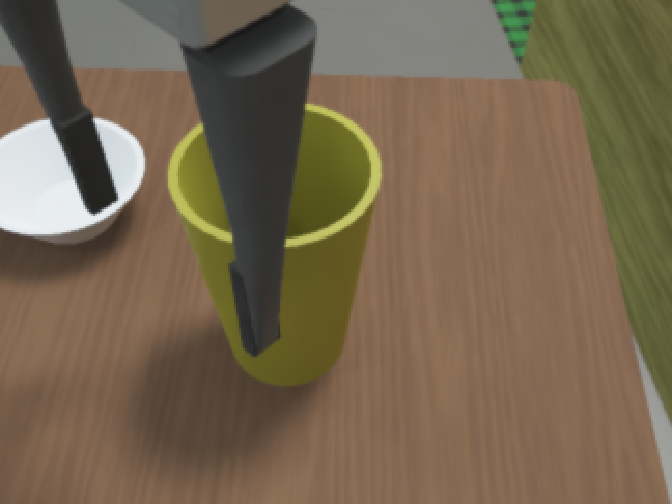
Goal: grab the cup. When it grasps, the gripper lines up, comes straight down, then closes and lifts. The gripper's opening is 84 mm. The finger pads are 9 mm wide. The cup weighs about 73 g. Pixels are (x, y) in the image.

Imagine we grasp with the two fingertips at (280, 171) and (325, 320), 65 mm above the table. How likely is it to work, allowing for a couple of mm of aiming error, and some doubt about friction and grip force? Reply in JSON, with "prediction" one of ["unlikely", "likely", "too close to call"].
{"prediction": "likely"}
